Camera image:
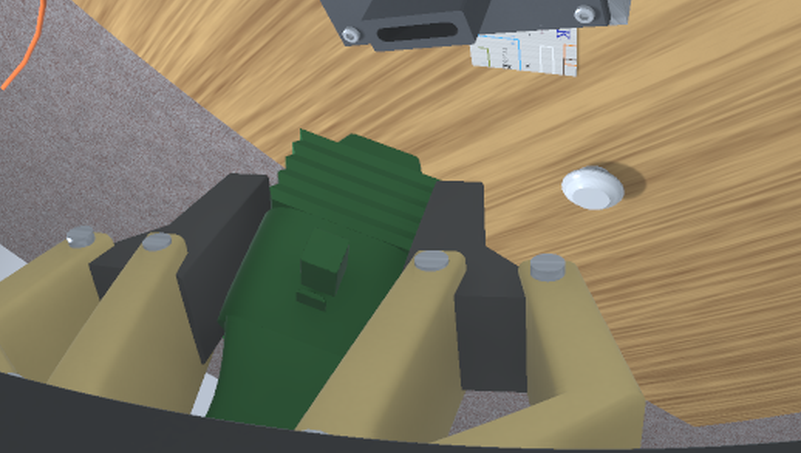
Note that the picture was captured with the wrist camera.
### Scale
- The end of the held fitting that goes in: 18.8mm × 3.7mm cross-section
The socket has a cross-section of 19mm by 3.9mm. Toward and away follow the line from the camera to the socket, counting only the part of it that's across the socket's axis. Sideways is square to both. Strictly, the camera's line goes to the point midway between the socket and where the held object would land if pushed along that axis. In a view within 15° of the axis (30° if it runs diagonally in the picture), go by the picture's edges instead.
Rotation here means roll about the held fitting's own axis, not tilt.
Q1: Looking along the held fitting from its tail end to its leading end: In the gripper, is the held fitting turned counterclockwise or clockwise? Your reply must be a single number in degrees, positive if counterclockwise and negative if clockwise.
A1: -18
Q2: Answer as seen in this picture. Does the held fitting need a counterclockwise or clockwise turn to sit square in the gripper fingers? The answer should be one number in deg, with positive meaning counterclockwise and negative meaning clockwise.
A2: 18
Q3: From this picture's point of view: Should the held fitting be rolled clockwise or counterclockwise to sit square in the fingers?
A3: counterclockwise
